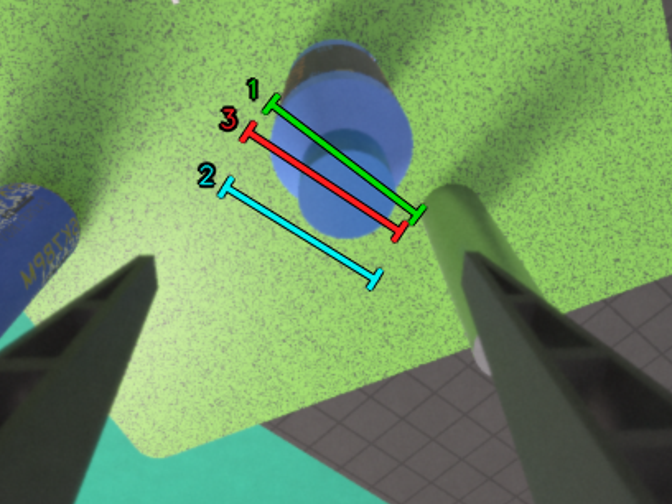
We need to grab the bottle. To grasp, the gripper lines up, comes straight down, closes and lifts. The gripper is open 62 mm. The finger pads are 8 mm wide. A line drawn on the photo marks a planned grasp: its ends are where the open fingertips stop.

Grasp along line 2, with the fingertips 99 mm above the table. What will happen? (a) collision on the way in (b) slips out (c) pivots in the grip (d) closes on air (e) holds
d
